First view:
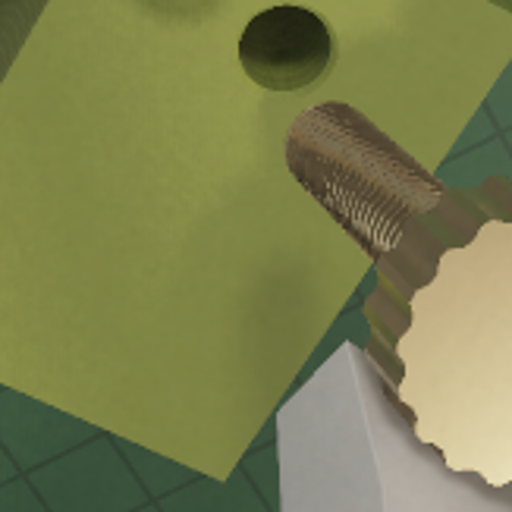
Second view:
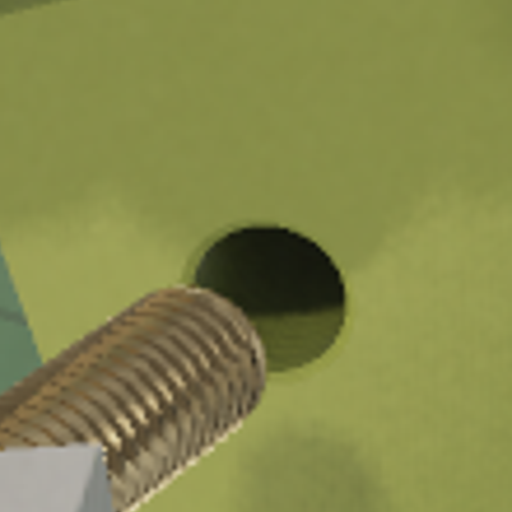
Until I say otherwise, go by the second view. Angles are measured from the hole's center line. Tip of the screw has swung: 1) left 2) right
2

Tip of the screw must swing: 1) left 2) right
1

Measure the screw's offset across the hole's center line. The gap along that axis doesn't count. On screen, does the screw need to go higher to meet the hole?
No

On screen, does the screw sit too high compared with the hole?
Yes

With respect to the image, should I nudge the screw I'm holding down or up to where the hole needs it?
down
